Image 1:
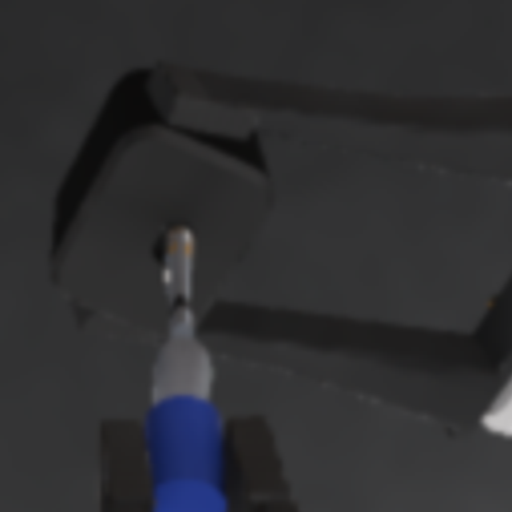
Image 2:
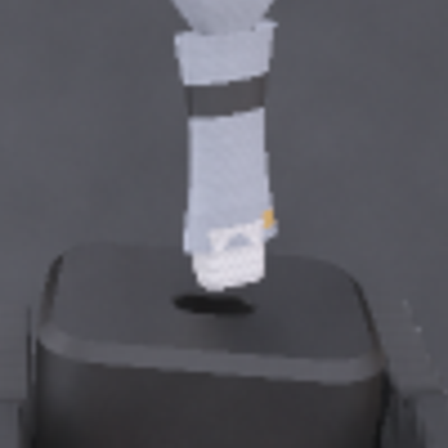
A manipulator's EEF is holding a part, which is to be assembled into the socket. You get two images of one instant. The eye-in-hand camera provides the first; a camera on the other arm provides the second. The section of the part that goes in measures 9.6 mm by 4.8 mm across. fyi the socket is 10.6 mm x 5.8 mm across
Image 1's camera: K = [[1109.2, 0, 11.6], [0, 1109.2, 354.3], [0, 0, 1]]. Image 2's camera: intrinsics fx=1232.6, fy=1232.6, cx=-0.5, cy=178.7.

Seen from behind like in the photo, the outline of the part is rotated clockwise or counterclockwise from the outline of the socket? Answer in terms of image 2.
counterclockwise
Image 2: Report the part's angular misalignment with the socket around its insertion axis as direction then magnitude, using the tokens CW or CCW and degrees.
CCW 25
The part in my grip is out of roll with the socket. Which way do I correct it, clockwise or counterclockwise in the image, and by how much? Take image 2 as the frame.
Clockwise, by 25°.
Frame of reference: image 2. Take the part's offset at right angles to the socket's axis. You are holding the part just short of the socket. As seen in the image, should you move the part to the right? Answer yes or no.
No
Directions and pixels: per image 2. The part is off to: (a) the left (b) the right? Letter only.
b
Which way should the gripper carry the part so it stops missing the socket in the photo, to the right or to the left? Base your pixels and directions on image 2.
It should carry it to the left.
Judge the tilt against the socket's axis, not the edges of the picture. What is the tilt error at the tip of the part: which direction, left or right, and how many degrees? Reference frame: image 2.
Right, 6°
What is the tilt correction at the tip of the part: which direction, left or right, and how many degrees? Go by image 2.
Left, 6°
